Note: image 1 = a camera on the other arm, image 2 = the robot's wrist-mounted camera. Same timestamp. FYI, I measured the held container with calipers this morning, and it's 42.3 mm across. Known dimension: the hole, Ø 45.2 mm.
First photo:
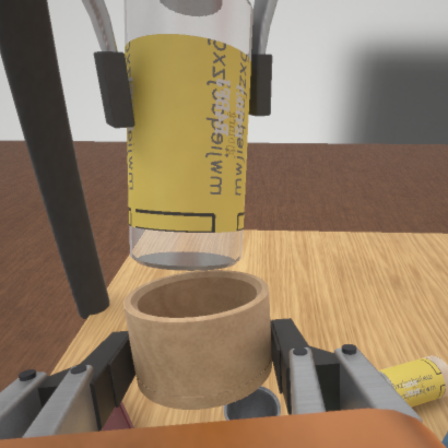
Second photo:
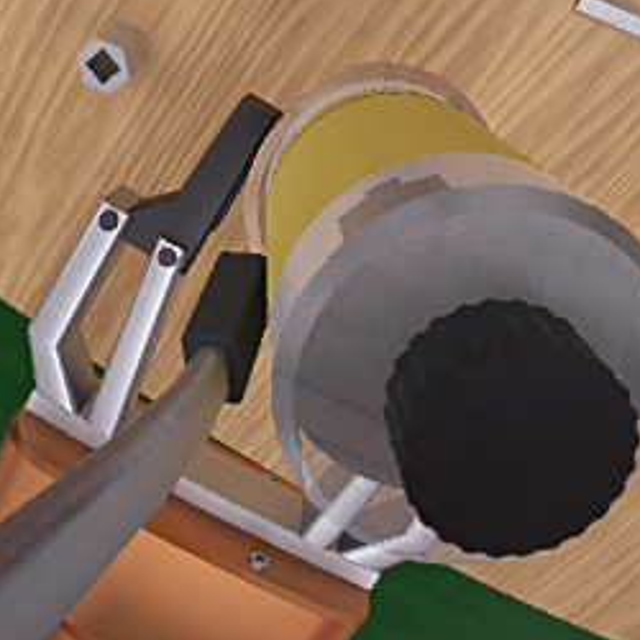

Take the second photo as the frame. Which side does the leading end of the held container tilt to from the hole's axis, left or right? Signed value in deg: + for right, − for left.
-8
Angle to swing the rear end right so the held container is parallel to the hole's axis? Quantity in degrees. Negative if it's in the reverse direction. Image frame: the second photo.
-8
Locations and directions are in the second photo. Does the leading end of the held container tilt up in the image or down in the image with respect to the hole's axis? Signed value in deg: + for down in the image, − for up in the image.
0
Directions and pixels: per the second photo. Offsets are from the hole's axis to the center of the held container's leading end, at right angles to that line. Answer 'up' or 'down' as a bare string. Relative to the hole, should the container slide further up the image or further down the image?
down
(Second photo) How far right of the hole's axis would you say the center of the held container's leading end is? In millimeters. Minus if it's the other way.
+0.3
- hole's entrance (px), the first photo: [197, 290]
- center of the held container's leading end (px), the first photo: [187, 259]
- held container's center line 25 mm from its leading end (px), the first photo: [188, 193]
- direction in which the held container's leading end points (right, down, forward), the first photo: [-0.05, 0.97, 0.23]
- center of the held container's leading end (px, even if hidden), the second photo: [380, 193]
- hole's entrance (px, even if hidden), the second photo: [380, 215]
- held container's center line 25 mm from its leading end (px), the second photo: [399, 229]
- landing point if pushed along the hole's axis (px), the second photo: [381, 180]
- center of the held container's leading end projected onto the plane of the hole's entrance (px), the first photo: [190, 286]
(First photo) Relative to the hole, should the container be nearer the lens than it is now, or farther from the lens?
Nearer
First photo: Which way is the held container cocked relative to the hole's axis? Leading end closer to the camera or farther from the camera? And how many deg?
3° closer
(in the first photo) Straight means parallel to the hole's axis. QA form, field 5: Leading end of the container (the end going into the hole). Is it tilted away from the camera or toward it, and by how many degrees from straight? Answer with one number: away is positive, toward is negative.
-3°
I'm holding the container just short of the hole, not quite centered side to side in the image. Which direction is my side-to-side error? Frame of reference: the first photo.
Leftward.
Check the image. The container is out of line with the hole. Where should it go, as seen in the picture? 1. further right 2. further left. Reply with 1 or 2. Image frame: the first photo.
1
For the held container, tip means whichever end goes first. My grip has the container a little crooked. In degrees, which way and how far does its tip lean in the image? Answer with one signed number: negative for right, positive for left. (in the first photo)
7°
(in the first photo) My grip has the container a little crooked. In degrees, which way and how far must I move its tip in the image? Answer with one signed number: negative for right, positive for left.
-7°
